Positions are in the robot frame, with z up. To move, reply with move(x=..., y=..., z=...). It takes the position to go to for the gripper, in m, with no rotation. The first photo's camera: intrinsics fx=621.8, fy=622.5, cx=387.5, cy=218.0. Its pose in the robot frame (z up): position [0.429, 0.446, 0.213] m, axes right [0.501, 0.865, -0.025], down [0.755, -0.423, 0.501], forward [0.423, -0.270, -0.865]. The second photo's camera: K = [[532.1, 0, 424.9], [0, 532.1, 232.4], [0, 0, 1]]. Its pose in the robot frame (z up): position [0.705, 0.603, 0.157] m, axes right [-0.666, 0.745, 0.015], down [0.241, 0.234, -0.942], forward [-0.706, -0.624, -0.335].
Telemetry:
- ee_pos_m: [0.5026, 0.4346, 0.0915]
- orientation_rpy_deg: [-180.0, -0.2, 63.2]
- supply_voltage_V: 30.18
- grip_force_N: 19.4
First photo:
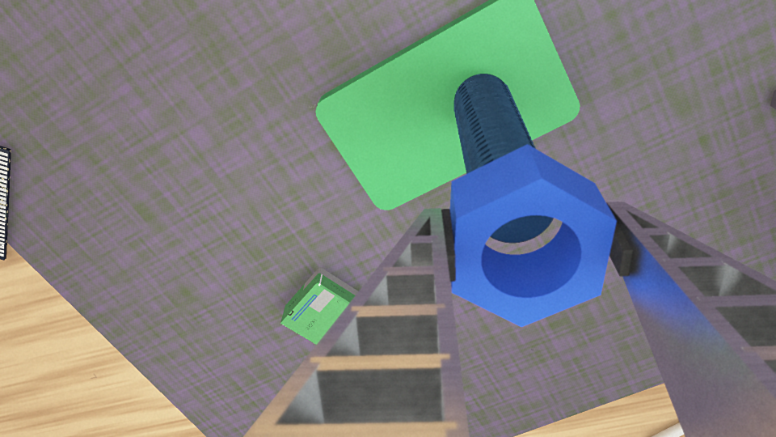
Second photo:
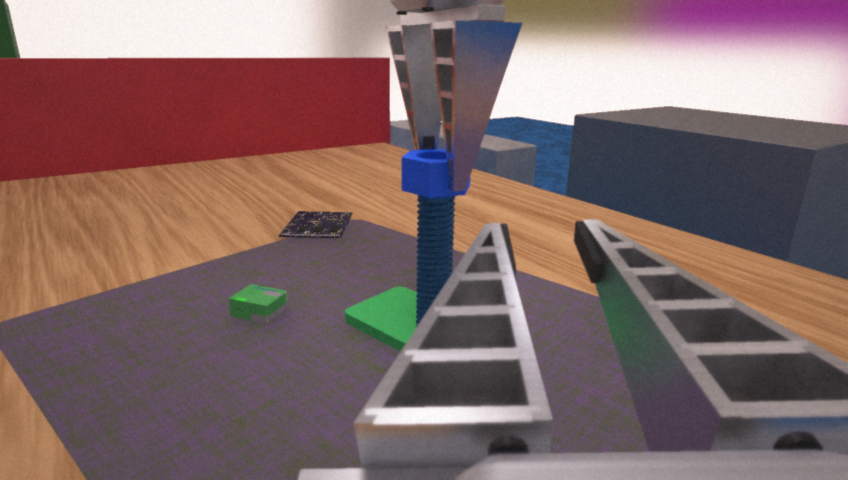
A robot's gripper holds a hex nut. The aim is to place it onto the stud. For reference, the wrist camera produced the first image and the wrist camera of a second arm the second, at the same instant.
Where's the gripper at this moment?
[0.5026, 0.4346, 0.0915]
